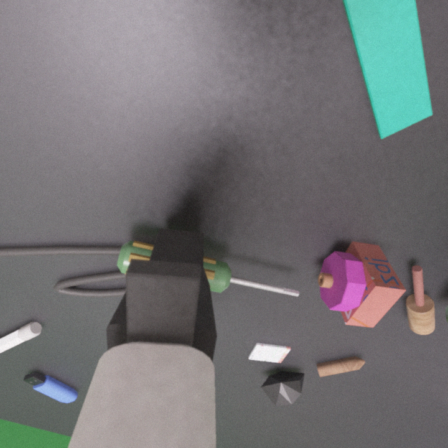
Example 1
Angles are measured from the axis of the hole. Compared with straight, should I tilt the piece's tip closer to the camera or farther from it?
Closer to the camera.

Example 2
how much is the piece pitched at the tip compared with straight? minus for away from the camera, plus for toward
-5°

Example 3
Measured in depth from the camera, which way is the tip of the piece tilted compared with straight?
Away from the camera

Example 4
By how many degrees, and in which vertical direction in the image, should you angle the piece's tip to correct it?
5° up

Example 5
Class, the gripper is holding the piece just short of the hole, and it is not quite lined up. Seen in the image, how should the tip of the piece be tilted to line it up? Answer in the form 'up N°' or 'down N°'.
up 5°

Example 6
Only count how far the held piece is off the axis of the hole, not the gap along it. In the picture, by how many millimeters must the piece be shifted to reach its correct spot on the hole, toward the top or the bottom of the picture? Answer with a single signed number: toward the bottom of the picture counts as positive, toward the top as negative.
-9.4 mm

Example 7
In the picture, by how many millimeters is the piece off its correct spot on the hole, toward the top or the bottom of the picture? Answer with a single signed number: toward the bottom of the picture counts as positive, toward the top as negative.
+9.4 mm

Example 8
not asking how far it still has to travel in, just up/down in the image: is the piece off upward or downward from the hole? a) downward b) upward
a

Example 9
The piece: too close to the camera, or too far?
Too far

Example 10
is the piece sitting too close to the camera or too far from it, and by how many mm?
too far from the camera, 6.1 mm

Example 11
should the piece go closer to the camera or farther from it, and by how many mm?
closer to the camera, 6.1 mm
